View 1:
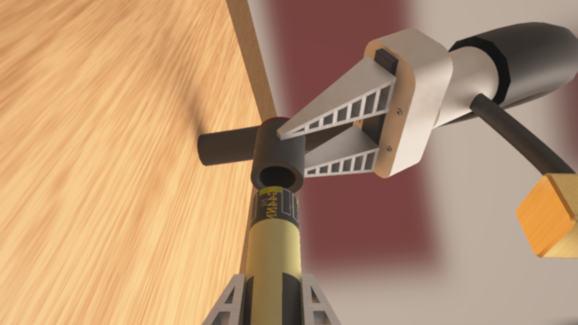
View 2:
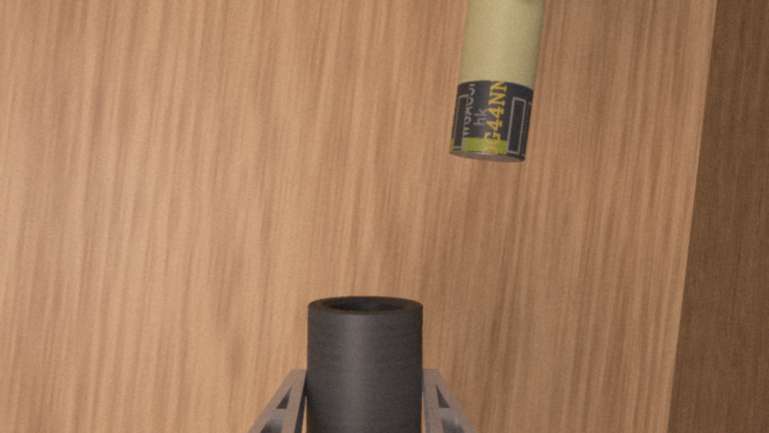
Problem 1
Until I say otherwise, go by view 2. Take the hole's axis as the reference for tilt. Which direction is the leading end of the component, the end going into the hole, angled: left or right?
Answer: left
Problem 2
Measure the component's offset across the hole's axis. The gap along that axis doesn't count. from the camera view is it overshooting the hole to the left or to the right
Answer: to the right
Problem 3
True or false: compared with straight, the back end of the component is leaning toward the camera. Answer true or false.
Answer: true
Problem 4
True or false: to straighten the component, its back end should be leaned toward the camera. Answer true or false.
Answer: false
